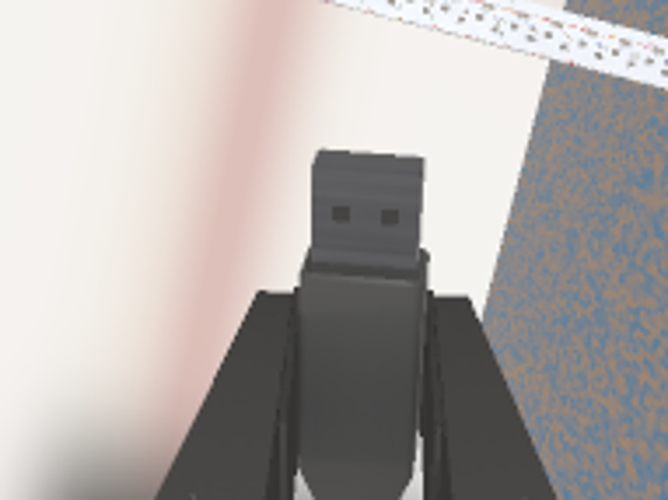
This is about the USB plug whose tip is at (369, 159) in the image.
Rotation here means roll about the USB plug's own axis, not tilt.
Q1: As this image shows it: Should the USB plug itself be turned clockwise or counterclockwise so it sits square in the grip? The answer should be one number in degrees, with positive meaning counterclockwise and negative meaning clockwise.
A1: 6

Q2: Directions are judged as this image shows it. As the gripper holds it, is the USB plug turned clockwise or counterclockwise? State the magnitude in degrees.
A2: Clockwise, 6 degrees
